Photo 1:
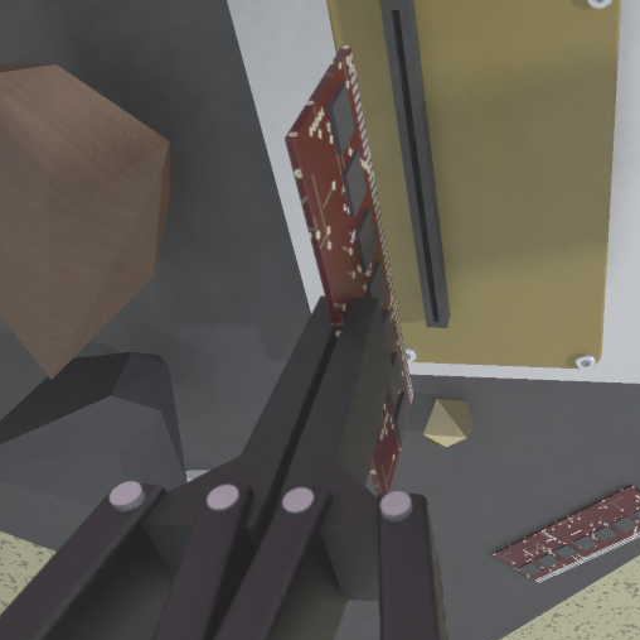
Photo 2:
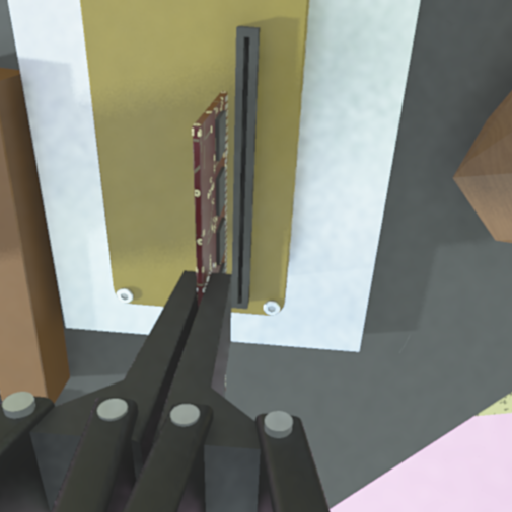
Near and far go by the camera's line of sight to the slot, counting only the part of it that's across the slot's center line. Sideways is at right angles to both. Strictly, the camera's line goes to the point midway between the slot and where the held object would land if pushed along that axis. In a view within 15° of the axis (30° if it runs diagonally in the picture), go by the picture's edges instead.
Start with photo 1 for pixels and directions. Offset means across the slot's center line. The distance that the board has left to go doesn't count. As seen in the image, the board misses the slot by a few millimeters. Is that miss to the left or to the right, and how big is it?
To the left, 3.0 mm

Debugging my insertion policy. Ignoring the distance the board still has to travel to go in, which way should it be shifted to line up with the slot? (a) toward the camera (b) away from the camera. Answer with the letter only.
b
